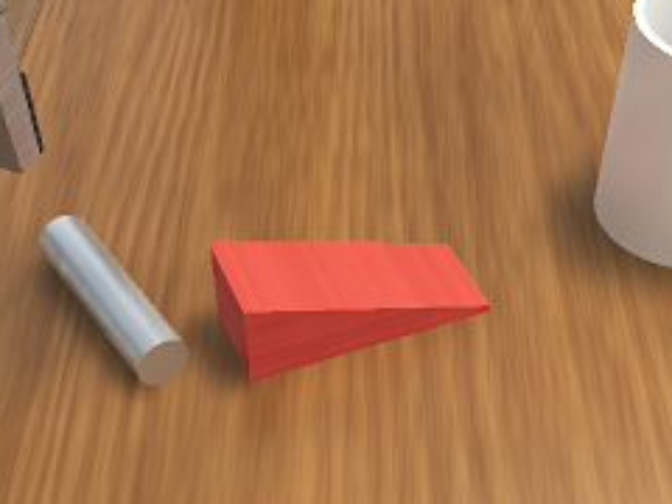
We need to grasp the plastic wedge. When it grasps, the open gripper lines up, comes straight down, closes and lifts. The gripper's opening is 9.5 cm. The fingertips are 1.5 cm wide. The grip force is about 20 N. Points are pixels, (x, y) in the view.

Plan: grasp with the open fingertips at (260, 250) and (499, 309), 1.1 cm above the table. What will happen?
It slips out of the fingers as they lift.
